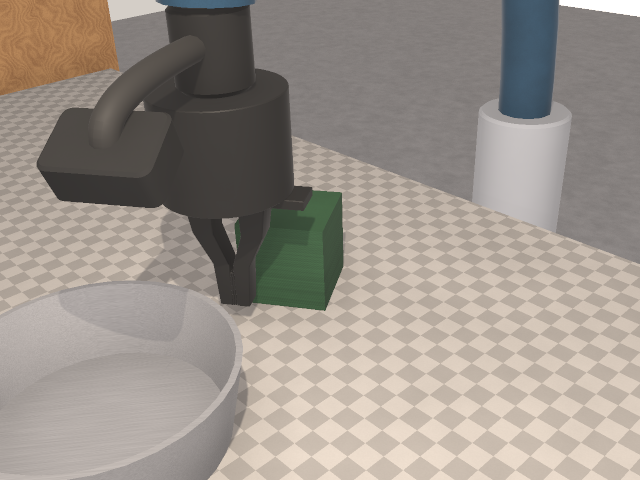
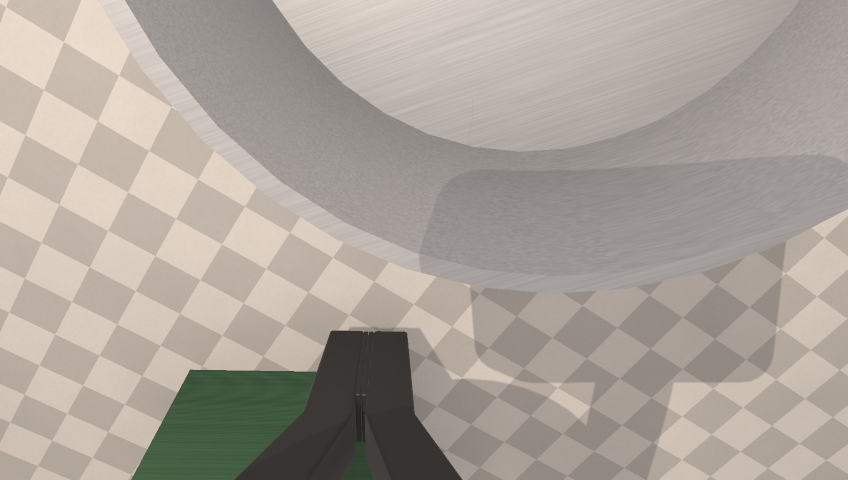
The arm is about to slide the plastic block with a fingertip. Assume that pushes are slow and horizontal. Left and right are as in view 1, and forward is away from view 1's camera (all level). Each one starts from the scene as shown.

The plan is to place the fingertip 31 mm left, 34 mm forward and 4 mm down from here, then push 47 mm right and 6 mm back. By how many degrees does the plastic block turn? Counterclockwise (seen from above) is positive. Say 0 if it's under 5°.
20

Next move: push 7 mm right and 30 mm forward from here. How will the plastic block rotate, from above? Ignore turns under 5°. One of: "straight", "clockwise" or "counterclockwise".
clockwise
